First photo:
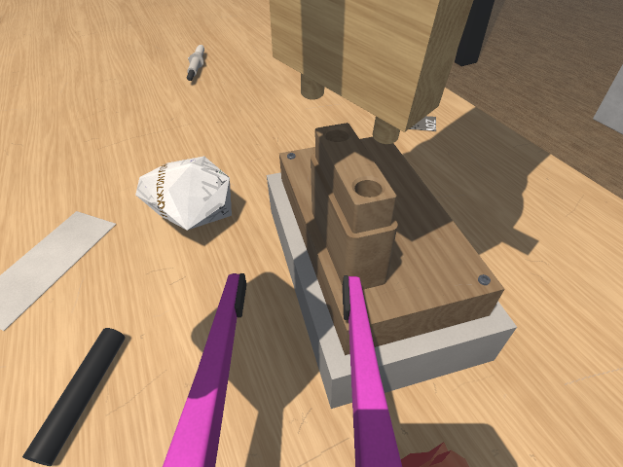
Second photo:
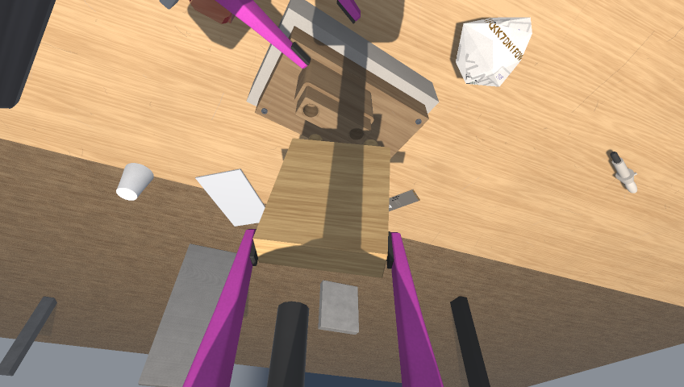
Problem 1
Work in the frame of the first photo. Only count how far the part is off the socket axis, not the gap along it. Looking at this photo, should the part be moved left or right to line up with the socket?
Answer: It should be moved right.
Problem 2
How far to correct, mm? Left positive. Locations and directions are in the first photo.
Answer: -2.4 mm
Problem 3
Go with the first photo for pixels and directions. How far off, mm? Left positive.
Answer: 2.4 mm
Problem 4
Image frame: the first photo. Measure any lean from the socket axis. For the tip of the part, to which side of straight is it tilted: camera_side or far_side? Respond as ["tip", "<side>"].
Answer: ["tip", "far_side"]
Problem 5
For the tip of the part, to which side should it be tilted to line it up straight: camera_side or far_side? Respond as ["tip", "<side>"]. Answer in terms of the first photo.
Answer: ["tip", "camera_side"]
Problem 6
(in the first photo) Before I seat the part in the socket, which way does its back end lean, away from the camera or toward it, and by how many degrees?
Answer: Toward the camera, by 7 degrees.
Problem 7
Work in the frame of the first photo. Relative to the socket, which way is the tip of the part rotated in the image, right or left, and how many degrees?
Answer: Left, 3 degrees
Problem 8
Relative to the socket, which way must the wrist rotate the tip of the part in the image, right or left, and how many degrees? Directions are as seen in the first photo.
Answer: Right, 3 degrees
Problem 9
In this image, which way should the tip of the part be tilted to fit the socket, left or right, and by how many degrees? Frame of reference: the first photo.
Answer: Right, 3 degrees
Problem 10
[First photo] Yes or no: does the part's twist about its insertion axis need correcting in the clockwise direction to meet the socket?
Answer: Yes
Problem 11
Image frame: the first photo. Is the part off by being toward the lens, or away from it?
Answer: Away from the lens, 5.5 mm.
